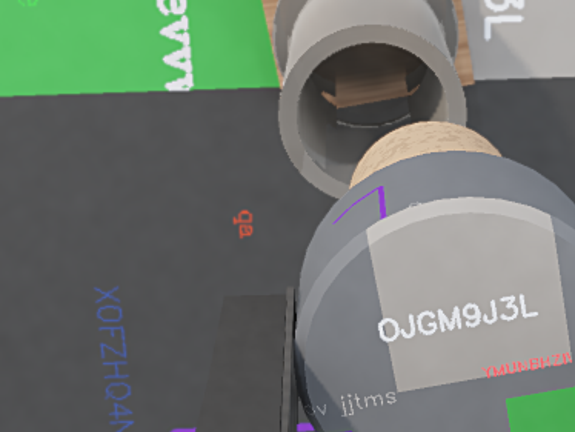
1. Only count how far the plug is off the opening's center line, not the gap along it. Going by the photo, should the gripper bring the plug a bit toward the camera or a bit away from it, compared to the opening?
A bit toward the camera, 2 mm.
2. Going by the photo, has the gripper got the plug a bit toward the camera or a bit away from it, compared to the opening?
A bit away from the camera, 2 mm.
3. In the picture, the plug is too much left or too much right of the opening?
Too much right
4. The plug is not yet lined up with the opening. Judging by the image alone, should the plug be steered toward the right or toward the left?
Toward the left
